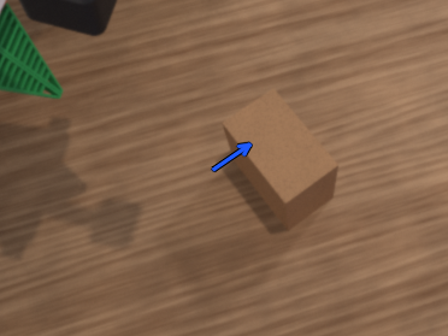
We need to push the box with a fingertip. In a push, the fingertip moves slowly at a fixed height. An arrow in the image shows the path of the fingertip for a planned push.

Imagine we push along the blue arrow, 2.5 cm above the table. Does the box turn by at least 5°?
Yes
